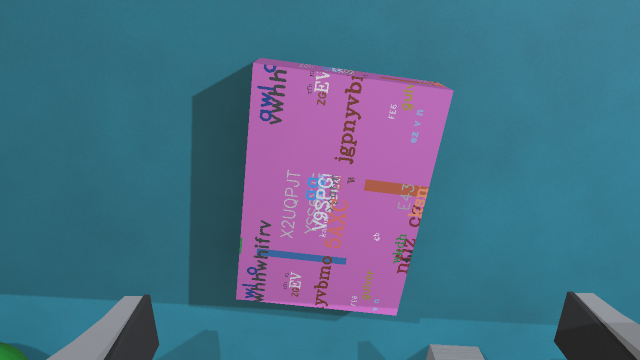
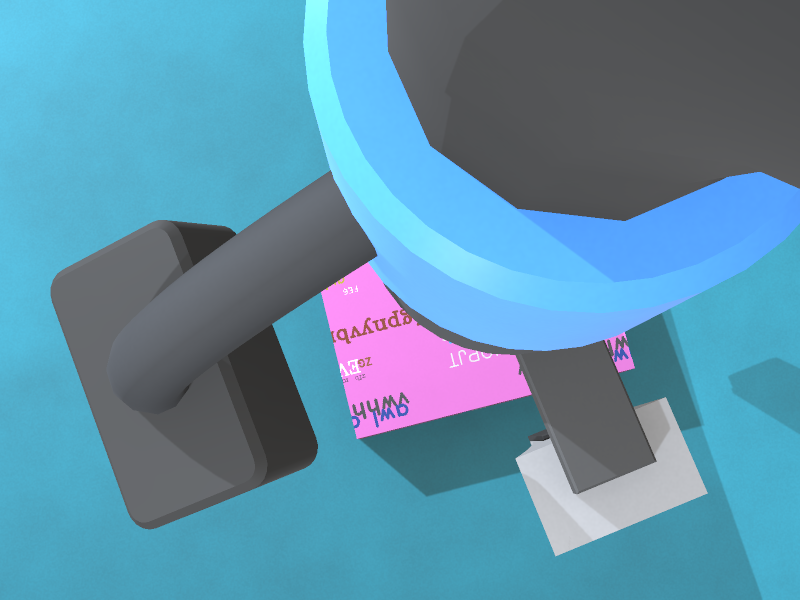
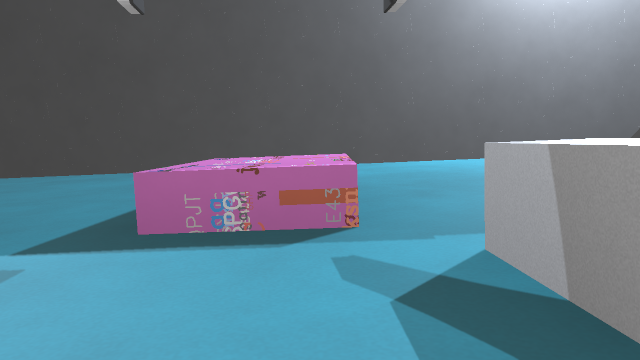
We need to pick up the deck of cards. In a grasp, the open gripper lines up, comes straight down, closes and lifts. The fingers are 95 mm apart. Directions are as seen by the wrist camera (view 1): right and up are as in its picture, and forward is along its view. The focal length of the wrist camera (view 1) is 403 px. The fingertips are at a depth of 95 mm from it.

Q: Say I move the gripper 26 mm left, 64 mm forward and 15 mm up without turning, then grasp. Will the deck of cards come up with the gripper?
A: No

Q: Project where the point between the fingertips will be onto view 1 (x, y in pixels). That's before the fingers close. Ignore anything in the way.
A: (278, 224)
